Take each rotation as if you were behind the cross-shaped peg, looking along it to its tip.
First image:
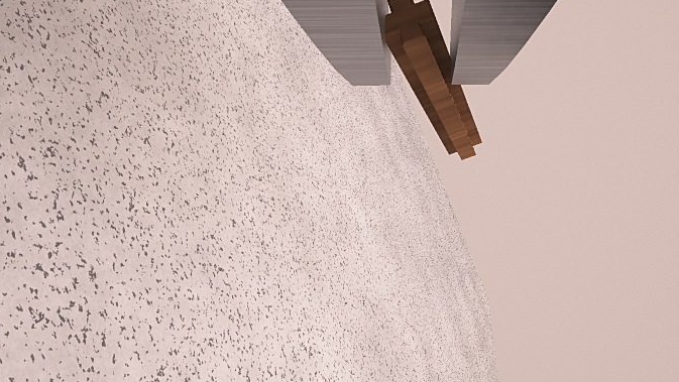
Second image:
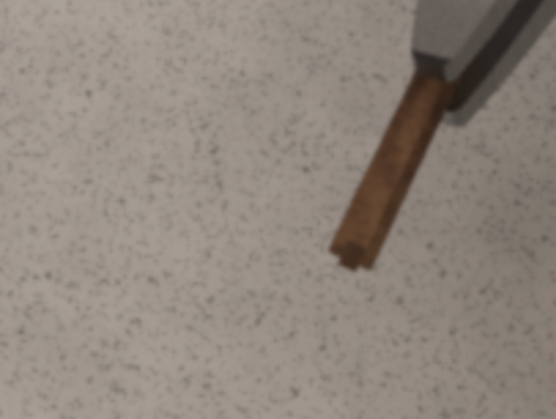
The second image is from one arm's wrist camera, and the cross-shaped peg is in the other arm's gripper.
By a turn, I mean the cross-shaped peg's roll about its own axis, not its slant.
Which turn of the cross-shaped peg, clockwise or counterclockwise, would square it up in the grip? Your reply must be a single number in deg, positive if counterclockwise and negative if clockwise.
-17.1
